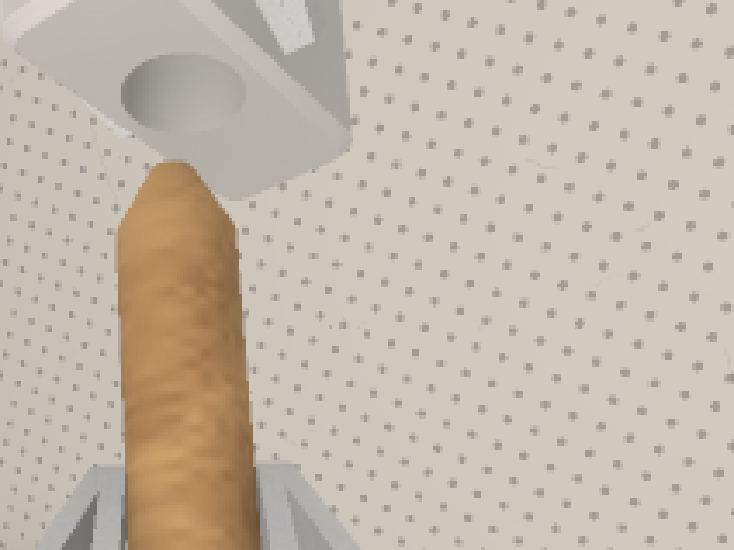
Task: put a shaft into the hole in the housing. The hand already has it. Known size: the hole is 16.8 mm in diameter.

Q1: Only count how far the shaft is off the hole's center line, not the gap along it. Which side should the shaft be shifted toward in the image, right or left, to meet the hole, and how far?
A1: Right, 1.8 mm
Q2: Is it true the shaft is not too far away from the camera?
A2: No
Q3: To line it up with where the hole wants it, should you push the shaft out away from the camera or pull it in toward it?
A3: Pull in
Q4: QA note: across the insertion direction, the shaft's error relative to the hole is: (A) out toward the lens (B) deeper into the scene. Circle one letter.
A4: B
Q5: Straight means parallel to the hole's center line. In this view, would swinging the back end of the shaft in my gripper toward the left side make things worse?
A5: No
